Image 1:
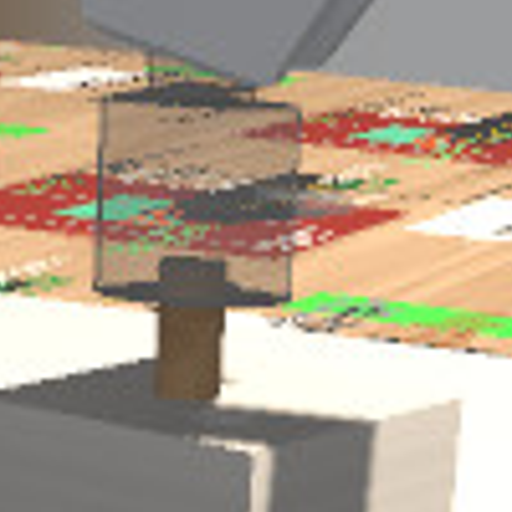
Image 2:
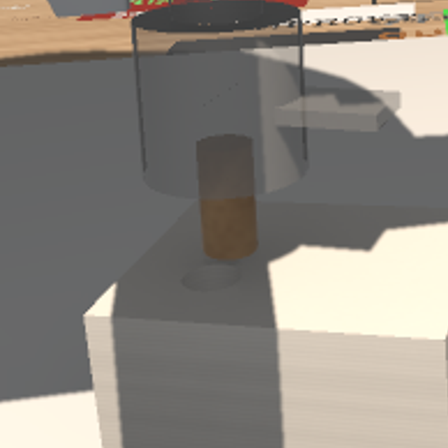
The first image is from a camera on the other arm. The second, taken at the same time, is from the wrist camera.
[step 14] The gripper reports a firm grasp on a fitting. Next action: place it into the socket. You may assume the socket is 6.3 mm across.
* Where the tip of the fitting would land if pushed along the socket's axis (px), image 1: (186, 408)
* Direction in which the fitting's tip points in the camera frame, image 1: [-0.06, 0.96, 0.28]
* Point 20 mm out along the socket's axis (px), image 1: (239, 187)
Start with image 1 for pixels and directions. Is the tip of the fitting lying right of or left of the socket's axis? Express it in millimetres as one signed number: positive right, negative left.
-3.4
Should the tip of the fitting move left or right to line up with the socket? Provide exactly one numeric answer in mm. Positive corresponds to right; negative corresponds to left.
3.4
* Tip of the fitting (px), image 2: (230, 249)
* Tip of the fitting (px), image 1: (187, 395)
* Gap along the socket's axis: 1.2 mm
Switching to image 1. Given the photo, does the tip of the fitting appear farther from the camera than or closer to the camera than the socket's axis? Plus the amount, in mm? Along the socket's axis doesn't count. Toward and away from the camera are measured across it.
Farther, 2.9 mm
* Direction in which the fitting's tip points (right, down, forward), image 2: [0.04, 0.98, 0.21]
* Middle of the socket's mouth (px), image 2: (211, 277)
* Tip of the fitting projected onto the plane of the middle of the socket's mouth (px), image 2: (231, 259)
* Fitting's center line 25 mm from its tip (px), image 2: (216, 19)
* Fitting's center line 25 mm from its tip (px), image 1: (201, 106)
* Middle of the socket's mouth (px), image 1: (225, 417)
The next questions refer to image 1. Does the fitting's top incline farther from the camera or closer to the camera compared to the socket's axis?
Farther
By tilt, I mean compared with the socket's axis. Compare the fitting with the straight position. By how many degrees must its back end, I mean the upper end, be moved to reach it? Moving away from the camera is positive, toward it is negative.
-3°
